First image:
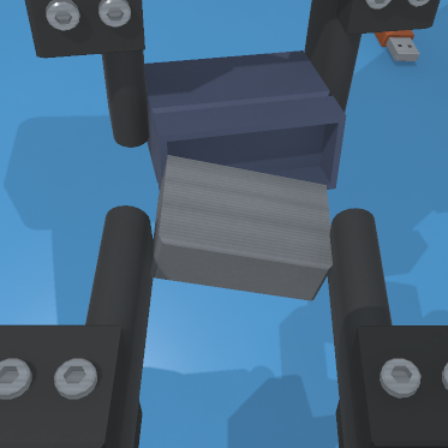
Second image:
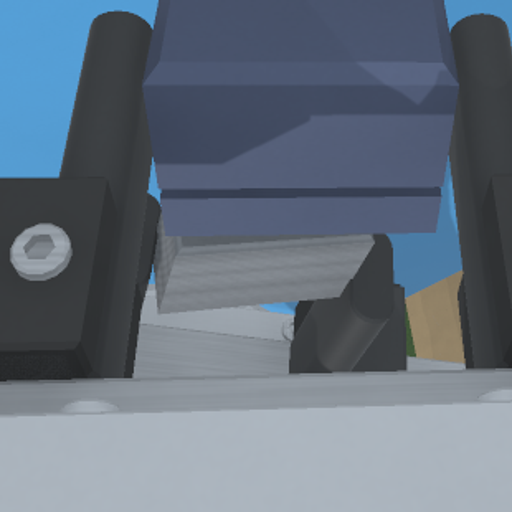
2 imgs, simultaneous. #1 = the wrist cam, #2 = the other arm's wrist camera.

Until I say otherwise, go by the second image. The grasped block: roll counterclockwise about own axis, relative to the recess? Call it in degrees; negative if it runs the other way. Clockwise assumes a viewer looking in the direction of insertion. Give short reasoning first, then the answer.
Across its leading end, its midline runs from (178, 217) to (362, 206)
Matched to the recess, that would run from (179, 199) to (365, 223)
So it's rolled about 12° clockwise
So: -12
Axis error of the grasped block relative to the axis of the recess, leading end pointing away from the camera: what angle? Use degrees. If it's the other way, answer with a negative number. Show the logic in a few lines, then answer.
Leading end at (274, 211)
20 mm back along its center line: (247, 275)
If it were straight, that would be at (276, 291)
The difference has a component of 14.6 px away from the camera
At about 5.31 px/mm, that's 14.6 / 5.31 = 2.7 mm
Its tail end leans asin(2.7 / 20) = 8° that way, so its leading end points toward the camera
So: -8
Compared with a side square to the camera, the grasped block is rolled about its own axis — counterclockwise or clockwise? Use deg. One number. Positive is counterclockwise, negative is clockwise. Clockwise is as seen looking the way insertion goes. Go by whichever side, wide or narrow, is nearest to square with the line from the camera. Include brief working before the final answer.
Across its leading end, its midline runs from (178, 217) to (362, 206)
Square to the camera, that would run from (186, 174) to (361, 248)
So it's rolled about 30° clockwise
So: -30
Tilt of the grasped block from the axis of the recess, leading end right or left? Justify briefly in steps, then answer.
Leading end at (274, 211)
20 mm back along its center line: (247, 275)
If it were straight, that would be at (276, 291)
The difference has a component of 29.7 px left
At about 6.3 px/mm, that's 29.7 / 6.3 = 4.7 mm
Its tail end leans asin(4.7 / 20) = 14° that way, so its leading end points right
So: Right
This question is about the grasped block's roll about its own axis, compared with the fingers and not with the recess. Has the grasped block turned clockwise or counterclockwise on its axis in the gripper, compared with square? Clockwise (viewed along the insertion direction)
Clockwise
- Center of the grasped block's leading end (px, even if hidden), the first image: (241, 187)
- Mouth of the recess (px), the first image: (254, 164)
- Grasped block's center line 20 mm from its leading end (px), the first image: (241, 273)
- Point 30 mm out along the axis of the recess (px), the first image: (300, 270)
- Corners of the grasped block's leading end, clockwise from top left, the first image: (172, 156), (319, 184), (304, 216), (164, 191)
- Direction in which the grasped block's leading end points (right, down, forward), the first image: [-0.03, -0.76, 0.65]
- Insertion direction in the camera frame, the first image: [-0.28, -0.65, 0.71]
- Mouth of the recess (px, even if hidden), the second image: (302, 183)
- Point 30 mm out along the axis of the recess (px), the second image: (302, 304)
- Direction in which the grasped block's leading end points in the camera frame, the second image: [0.30, -0.63, -0.71]
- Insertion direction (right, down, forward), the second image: [0.06, -0.75, -0.66]
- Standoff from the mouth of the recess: 6.5 mm
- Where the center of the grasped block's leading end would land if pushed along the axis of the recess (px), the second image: (273, 182)
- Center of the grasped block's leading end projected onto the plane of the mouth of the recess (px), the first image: (233, 167)
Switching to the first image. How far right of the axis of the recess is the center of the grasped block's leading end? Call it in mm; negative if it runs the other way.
-3.9
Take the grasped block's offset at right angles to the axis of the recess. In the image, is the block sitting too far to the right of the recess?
No
